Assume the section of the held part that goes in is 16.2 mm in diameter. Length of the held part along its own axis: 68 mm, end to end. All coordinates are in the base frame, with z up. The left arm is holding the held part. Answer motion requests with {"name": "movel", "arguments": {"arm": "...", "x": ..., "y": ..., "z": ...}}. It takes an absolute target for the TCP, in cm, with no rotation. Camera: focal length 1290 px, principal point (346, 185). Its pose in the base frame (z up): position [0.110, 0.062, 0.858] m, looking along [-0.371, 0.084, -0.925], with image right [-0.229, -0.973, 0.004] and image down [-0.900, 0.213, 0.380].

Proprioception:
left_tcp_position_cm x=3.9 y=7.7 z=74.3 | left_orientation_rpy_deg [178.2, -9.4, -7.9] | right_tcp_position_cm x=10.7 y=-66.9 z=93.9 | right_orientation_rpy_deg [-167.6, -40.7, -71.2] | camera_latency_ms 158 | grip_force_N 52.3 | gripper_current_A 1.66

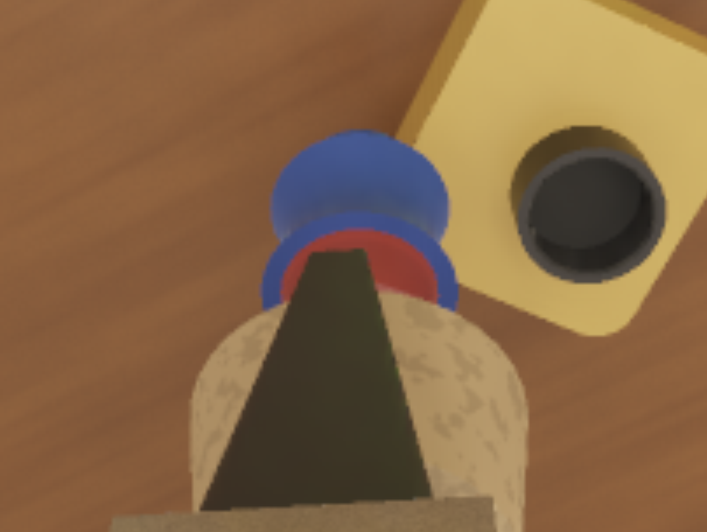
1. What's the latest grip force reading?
52.3 N

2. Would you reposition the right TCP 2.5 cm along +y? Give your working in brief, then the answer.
Now at x=10.7 y=-66.9 z=93.9
Move by x=0.0 y=2.5 z=0.0
x: 10.7 + 0.0 = 10.7
y: -66.9 + 2.5 = -64.4
z: 93.9 + 0.0 = 93.9
Answer: {"name": "movel", "arguments": {"arm": "right", "x": 10.7, "y": -64.4, "z": 93.9}}
